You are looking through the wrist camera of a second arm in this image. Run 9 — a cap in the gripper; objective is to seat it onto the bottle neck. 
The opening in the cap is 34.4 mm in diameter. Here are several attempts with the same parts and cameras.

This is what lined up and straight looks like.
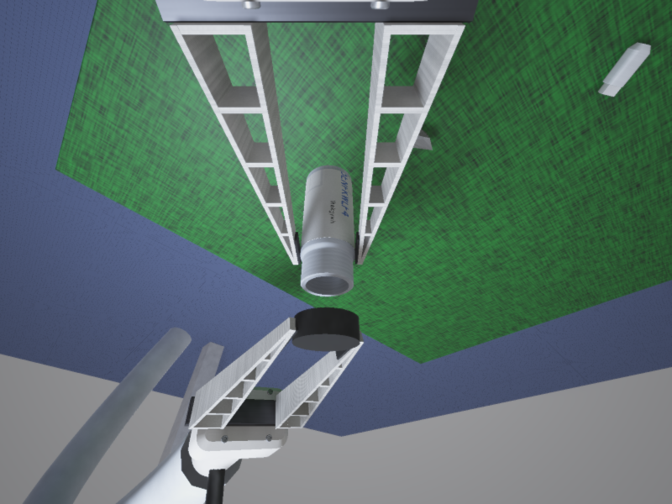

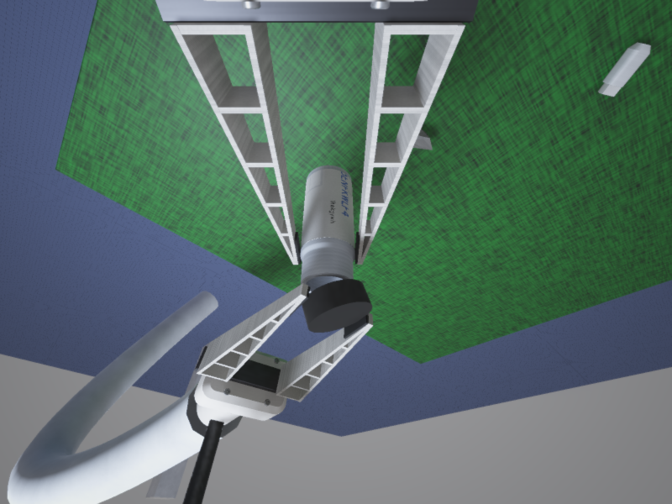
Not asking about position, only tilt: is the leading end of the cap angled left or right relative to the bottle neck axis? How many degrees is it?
18° left
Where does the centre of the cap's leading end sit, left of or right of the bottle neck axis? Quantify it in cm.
0.4 cm right
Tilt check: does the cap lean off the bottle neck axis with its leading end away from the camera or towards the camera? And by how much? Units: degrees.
1° away
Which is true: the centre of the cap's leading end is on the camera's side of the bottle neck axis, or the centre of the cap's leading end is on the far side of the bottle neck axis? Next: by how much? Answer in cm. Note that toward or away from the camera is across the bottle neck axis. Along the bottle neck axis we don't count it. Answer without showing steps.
0.7 cm to the camera's side

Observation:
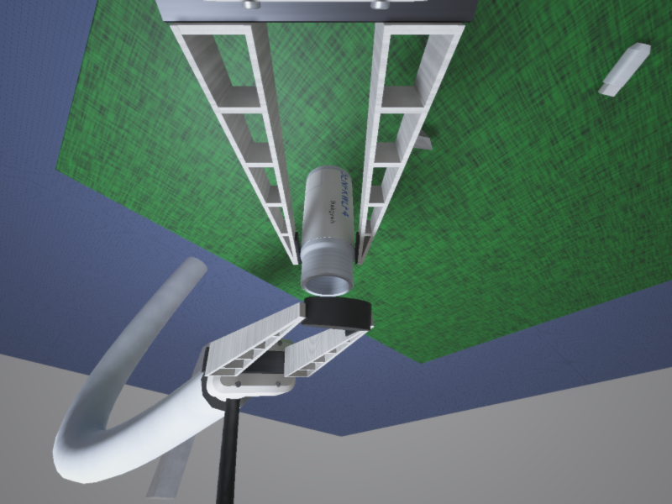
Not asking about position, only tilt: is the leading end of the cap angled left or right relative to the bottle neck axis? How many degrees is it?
4° right
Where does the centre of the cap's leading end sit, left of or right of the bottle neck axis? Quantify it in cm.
0.6 cm right
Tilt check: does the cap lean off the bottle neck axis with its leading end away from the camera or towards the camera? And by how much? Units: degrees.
14° towards
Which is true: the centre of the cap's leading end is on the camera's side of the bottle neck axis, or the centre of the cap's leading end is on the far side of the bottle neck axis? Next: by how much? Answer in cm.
1.1 cm to the camera's side

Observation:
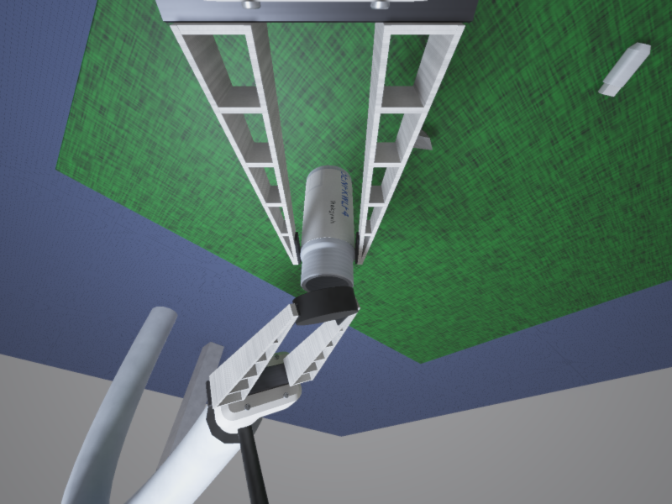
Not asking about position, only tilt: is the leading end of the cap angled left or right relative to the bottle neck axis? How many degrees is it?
13° left
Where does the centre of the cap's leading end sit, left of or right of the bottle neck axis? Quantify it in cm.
0.2 cm left
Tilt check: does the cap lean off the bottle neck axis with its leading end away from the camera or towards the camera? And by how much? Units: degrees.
12° towards
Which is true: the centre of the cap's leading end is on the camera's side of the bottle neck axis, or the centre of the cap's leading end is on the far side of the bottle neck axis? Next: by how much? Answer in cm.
0.0 cm

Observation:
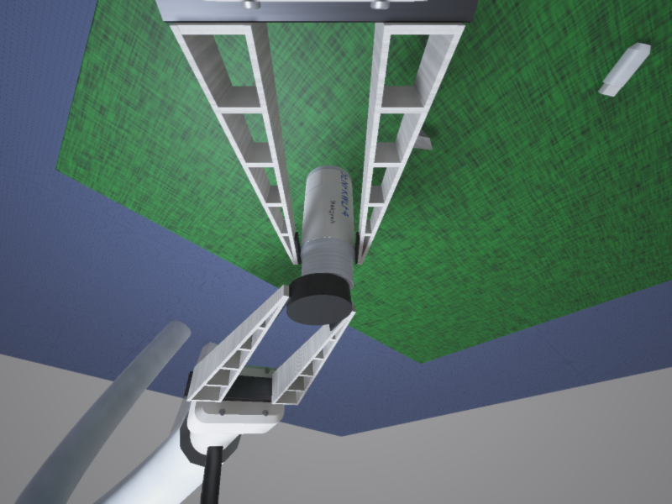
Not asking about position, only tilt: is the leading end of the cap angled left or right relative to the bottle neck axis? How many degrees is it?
4° left
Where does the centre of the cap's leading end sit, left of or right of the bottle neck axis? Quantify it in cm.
0.5 cm left
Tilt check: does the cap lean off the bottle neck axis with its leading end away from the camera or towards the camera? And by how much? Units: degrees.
7° away
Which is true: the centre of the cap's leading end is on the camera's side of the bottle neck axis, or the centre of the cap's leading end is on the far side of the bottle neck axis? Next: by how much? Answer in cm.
0.3 cm to the camera's side
